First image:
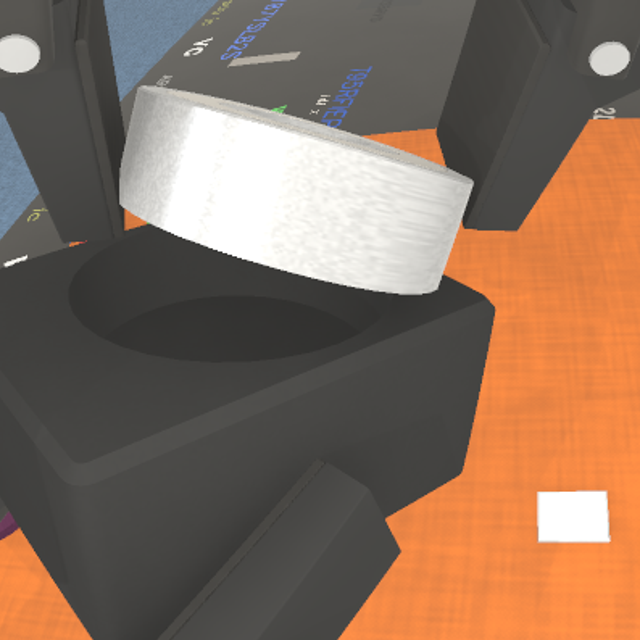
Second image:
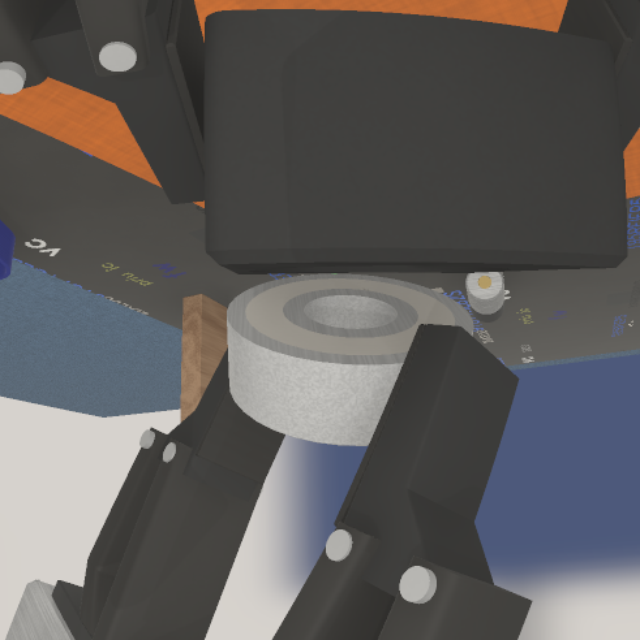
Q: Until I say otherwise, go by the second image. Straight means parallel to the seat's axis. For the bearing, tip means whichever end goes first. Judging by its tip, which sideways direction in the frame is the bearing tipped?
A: Right
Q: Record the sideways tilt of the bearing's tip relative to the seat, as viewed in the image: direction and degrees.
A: Right, 3.9°
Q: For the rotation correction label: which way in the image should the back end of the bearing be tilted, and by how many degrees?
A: Right, 3.9°
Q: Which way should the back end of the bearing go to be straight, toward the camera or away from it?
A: Toward the camera, by 18.3°.
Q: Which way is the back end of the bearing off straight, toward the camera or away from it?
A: Away from the camera, by 18.3°.
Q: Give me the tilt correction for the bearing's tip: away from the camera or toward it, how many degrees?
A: Away from the camera, 18.3°
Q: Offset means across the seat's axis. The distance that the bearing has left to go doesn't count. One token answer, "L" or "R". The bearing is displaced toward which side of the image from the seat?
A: L
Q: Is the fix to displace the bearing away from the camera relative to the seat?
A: No
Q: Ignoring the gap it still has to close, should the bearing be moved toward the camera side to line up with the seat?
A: Yes
